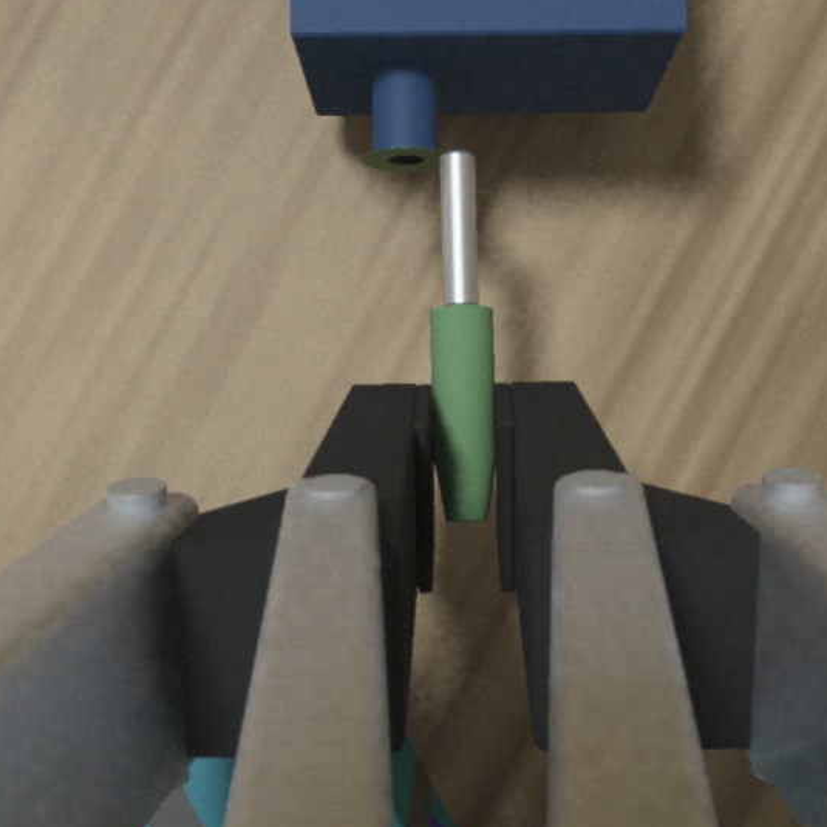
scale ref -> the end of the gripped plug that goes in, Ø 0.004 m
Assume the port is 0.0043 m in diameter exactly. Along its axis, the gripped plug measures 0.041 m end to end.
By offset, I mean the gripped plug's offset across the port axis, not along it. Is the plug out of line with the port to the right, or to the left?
right
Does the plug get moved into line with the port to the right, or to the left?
left
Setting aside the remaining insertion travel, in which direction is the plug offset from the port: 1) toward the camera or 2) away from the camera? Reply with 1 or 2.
1
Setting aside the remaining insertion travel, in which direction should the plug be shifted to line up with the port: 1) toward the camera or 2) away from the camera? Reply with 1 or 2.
2
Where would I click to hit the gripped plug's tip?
(457, 153)
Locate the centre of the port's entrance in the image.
(406, 159)
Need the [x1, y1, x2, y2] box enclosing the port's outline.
[387, 154, 424, 164]
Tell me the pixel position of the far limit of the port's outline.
(406, 164)
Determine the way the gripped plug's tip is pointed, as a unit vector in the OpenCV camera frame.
[-0.03, -0.99, 0.10]
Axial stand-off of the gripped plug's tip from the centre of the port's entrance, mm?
0.2 mm
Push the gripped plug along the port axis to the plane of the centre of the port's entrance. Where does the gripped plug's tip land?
(457, 151)
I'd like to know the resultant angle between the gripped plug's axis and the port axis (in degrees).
2
